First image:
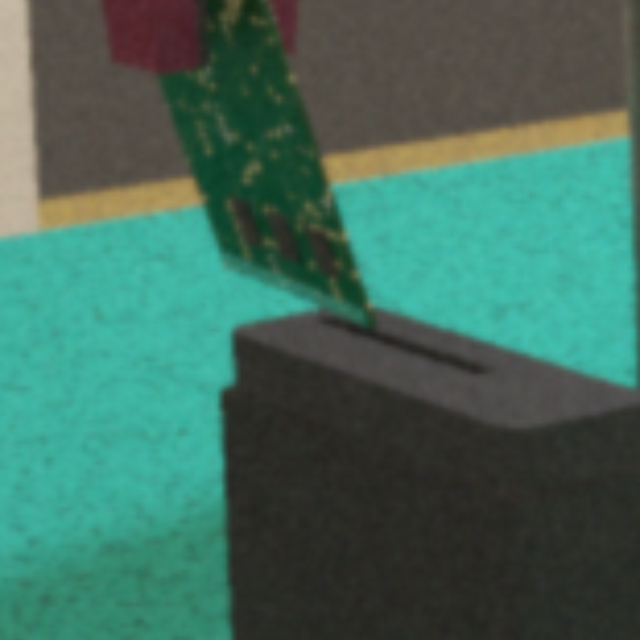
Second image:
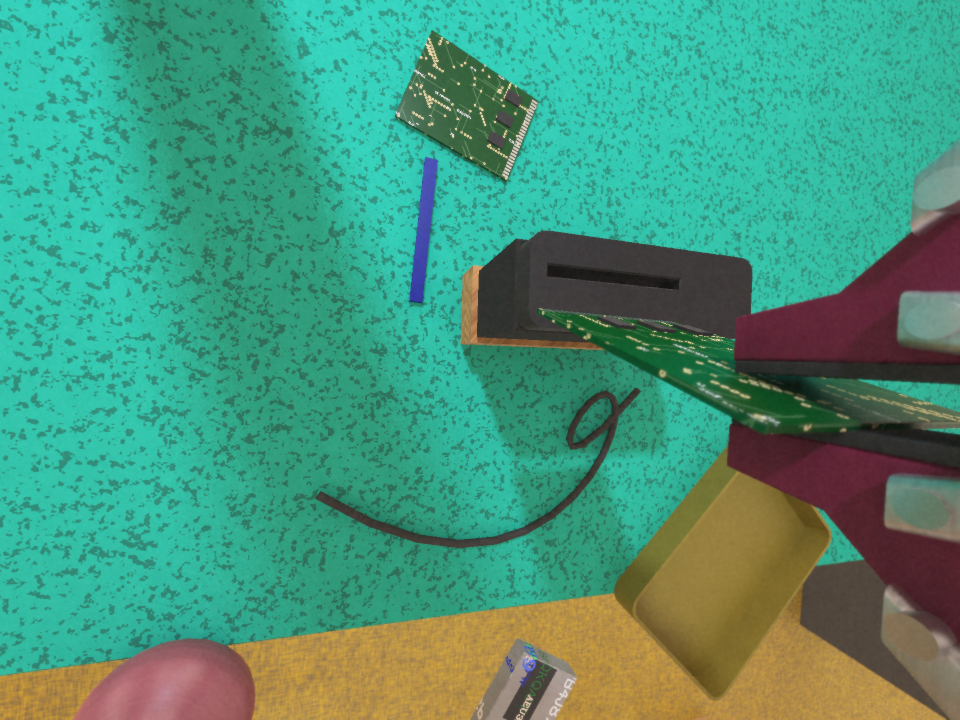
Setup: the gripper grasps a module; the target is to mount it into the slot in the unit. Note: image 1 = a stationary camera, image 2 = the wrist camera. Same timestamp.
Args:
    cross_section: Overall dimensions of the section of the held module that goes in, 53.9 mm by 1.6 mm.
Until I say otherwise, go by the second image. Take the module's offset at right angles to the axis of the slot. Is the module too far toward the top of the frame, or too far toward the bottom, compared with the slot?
Too far toward the bottom
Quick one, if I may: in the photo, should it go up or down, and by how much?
Up, 12.7 mm
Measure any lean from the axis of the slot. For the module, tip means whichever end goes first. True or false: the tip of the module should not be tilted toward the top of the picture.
True
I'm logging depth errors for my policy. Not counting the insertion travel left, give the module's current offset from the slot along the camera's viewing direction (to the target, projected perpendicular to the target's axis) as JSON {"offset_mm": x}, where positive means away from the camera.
{"offset_mm": -14.4}
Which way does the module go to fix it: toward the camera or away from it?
Away from the camera, 14.4 mm.
